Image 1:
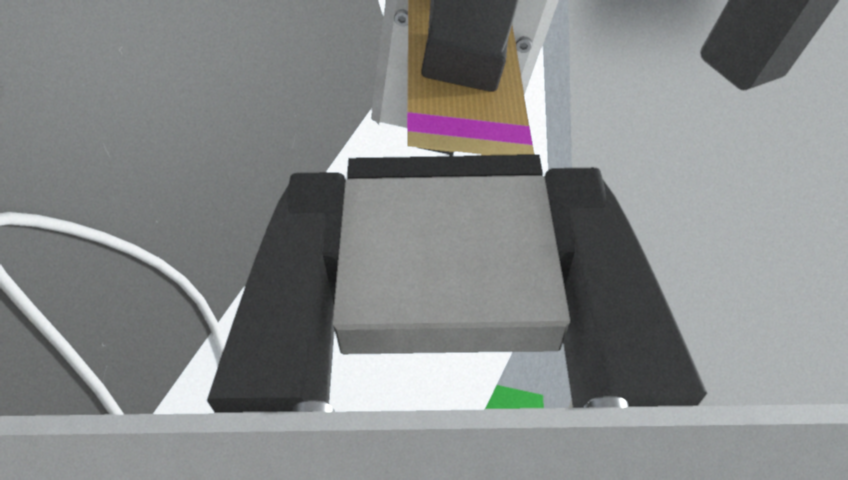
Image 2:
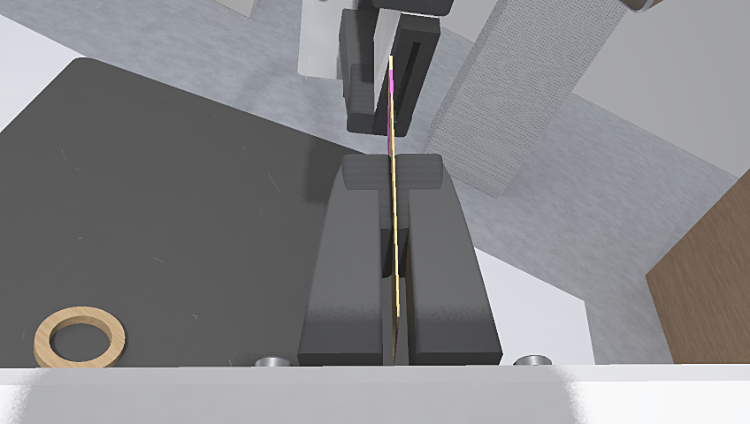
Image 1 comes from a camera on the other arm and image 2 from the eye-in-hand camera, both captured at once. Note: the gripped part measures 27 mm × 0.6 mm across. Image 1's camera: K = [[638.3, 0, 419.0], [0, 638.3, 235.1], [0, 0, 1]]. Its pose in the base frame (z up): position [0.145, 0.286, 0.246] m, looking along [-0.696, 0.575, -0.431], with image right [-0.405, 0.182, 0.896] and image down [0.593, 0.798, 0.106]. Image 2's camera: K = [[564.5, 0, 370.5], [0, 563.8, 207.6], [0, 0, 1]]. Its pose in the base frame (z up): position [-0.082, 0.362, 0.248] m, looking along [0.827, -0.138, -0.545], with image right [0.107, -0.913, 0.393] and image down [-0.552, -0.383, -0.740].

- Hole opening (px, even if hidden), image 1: [443, 172]
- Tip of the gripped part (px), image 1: [472, 152]
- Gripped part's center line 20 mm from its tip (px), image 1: [466, 90]
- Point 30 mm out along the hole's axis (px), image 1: [439, 74]
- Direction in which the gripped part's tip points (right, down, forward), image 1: [0.01, 0.78, -0.63]
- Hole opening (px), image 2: [404, 85]
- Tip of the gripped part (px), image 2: [389, 99]
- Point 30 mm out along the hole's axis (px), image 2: [408, 187]
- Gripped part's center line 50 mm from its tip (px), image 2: [395, 308]
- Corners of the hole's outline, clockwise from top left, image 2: [413, 43], [420, 43], [396, 122], [390, 121]
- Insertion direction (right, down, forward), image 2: [0.00, -0.86, 0.51]
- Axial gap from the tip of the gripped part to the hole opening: 0.0106 m
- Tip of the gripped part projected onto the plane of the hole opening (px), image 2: [388, 65]
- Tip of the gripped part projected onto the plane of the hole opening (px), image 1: [475, 190]
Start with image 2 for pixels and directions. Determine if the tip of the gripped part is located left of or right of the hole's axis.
Left
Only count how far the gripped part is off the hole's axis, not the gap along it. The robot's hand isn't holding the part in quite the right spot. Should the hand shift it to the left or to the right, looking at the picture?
It should shift it to the right.
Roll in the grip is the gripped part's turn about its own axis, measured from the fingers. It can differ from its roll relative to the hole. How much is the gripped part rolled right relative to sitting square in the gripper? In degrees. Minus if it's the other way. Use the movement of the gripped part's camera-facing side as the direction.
0
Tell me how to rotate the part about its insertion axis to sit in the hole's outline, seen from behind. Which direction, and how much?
Clockwise, 10 degrees
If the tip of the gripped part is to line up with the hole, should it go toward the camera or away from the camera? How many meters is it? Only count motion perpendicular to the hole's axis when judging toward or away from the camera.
Away, 0.0072 m
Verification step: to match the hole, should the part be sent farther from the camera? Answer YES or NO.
YES
